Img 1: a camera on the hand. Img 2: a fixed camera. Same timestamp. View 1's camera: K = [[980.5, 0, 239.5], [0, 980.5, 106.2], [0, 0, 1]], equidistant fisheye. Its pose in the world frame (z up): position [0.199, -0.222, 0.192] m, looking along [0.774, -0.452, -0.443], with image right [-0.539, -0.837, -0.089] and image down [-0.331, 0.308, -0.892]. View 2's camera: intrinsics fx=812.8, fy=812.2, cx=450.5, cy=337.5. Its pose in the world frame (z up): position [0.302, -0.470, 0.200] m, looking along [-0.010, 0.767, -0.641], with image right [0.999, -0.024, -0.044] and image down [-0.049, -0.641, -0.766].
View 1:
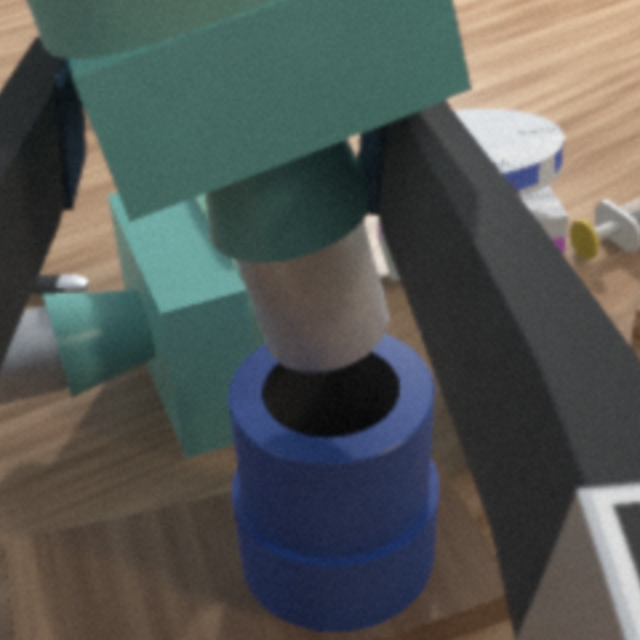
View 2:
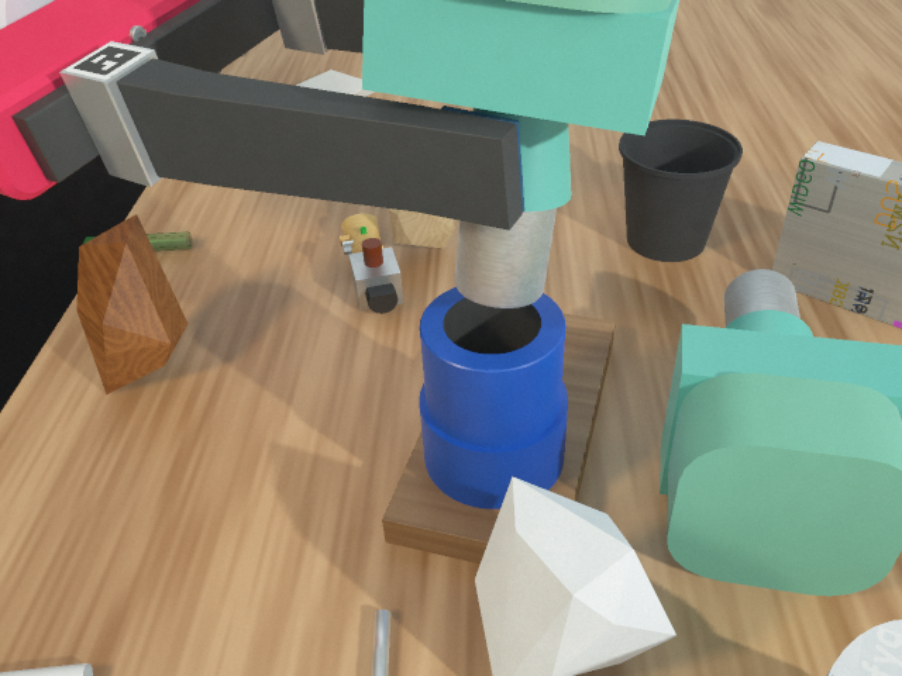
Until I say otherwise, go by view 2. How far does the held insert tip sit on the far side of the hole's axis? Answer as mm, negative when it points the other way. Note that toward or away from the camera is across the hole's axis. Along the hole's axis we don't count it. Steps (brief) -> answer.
View 2: leading end at (498, 287), hole at (492, 322)
View 1: leading end at (328, 331), hole at (331, 388)
Let g be the gap along the axis, d the offset away from view 2's camera, and s the offset to the right in view 2
s ≈ 1.8 mm
In view 2 it looks 8.9 mm out along the axis: 0.78 g + 0.63 d = 8.9
In view 1 it looks 10.5 mm out along the axis: 0.73 g - 0.36 d + 0.58 s = 10.5
Solving: g = 12.4 mm, d = -1.2 mm
So: -1.2
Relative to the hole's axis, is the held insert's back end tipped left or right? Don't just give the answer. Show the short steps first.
Leading end at (498, 287)
50 mm back along its center line: (523, 90)
If it were straight, that would be at (497, 101)
The difference has a component of 27.1 px right
At about 4.54 px/mm, that's 27.1 / 4.54 = 6.0 mm
Its back end leans asin(6.0 / 50) = 7° that way, so its leading end points left
So: Right
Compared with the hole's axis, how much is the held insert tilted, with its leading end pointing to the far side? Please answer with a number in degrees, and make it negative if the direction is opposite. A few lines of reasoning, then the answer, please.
If it were straight, the held insert would be seen about 54° from end-on
It's seen about 63° from end-on
Its back end leans 63 - 54 = 9° to the far side, so its leading end points to the near side
So: -9
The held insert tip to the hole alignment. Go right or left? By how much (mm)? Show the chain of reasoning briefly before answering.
Leading end at (498, 287), hole at (492, 322)
Gap along the axis ≈ 12.4 mm
Pushed straight in, it lands at (498, 324)
Its miss has a component of 6.7 px right
Scale that way ≈ 3.75 px/mm
Offset = 6.7 / 3.75 = 1.8 mm
So: Left, 1.8 mm
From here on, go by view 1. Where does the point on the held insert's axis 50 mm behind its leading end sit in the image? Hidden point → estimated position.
(253, 91)
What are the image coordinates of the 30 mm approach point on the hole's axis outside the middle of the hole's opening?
(324, 261)
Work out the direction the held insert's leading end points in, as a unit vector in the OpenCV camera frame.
[0.28, 0.87, 0.40]
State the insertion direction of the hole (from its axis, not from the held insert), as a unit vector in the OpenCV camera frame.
[0.09, 0.89, 0.44]
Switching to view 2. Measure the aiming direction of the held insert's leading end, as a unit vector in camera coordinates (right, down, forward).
[-0.08, 0.85, 0.52]
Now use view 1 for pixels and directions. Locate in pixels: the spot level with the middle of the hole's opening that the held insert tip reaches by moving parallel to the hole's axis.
(330, 381)
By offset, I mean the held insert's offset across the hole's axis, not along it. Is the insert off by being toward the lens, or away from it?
Away from the lens, 2.1 mm.
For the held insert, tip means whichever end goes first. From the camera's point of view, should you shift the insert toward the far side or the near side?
The near side
